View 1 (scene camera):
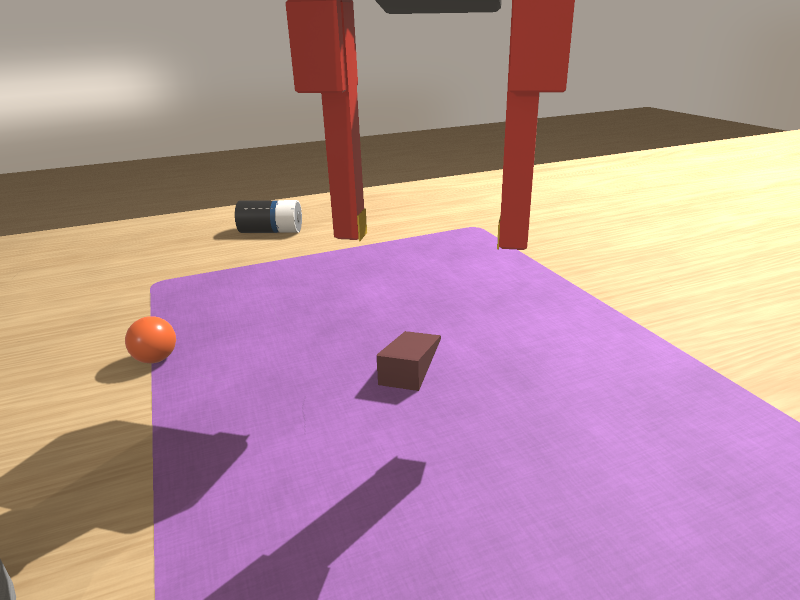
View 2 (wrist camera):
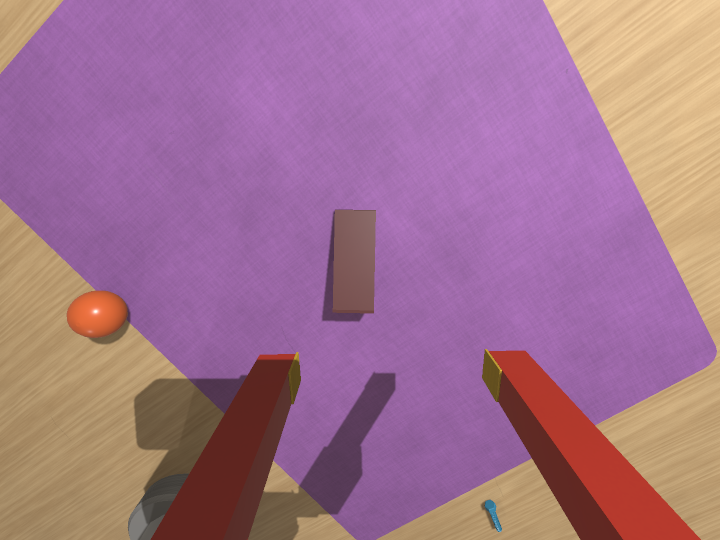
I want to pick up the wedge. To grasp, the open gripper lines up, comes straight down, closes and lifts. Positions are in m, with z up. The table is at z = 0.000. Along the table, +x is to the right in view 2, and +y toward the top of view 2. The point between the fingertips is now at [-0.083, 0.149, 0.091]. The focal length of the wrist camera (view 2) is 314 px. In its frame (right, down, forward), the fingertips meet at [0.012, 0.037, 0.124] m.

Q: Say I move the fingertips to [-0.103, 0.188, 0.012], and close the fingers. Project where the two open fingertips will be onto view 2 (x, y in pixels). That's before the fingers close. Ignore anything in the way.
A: [288, 233] and [408, 230]

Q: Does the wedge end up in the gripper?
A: No
